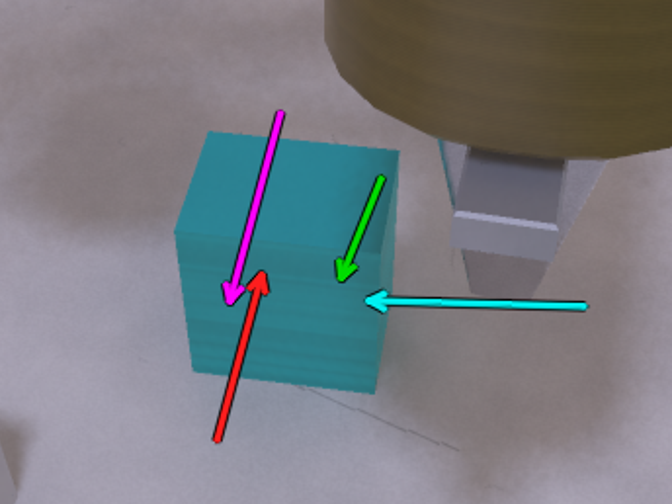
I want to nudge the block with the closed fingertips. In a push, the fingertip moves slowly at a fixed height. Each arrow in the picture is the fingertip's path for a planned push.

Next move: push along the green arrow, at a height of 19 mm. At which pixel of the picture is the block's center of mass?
(292, 264)

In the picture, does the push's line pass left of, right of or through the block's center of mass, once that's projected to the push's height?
Right of it

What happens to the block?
It slides, and turns clockwise by about 25° (seen from above).
